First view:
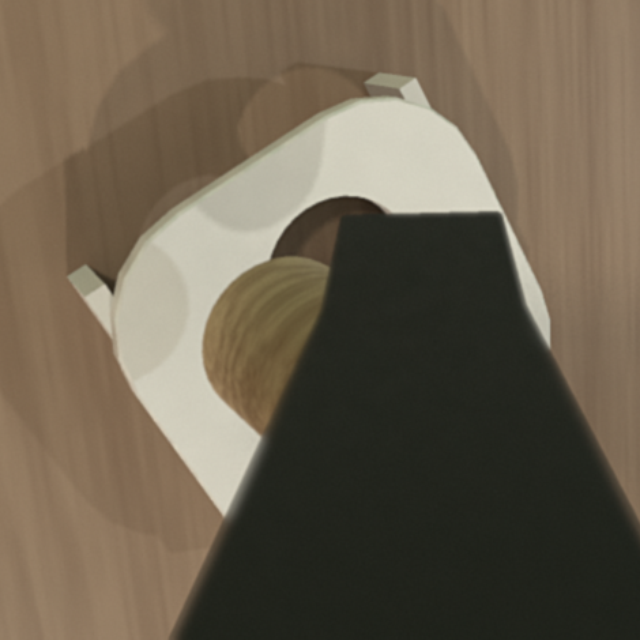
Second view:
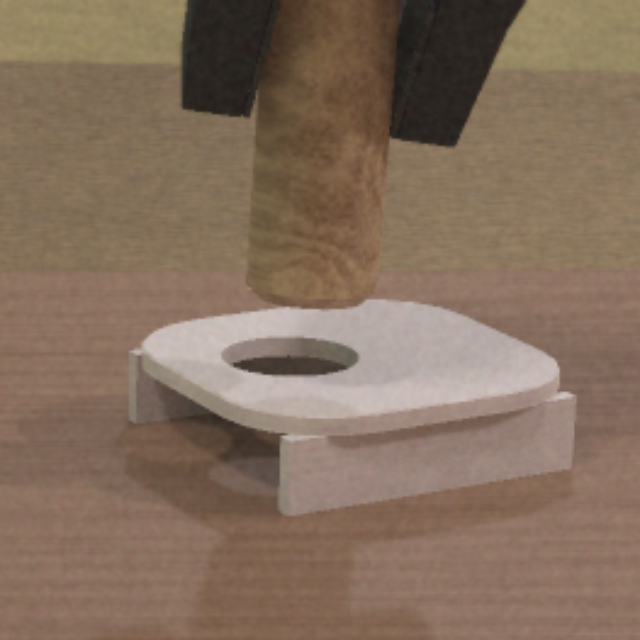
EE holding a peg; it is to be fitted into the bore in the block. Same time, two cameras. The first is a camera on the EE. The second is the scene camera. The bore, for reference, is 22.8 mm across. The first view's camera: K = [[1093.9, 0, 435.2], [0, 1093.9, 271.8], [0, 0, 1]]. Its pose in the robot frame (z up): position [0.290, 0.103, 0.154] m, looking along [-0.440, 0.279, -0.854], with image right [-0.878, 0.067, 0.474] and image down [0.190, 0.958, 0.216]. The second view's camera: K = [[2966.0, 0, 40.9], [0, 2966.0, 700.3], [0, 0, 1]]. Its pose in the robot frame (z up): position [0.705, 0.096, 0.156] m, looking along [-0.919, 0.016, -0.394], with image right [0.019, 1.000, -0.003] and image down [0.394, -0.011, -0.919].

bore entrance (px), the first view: [343, 275]
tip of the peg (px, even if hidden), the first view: [276, 334]
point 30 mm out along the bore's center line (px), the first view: [445, 330]
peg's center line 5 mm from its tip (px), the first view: [293, 346]
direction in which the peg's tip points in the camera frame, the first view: [-0.53, -0.25, 0.81]
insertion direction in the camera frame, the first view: [-0.47, -0.22, 0.85]
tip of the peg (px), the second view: [310, 298]
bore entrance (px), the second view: [290, 356]
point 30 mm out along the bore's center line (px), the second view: [295, 176]
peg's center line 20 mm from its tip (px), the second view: [319, 171]
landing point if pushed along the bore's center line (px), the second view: [307, 383]
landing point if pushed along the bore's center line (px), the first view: [239, 306]

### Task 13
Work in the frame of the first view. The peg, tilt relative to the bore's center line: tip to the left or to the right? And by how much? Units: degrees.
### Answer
3.5° left

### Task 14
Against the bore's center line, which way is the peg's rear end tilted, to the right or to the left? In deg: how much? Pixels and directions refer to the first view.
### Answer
3.5° right

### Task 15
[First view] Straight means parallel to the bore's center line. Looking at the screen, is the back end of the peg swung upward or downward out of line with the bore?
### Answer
downward

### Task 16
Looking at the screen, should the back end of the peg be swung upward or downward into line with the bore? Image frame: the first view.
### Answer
upward

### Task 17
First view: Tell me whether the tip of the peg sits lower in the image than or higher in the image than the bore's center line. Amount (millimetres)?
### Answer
2.5 mm lower

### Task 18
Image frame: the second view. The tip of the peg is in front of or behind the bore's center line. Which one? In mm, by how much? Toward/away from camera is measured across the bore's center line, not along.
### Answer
15.2 mm in front

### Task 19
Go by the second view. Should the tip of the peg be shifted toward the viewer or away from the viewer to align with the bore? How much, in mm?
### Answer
15.2 mm away
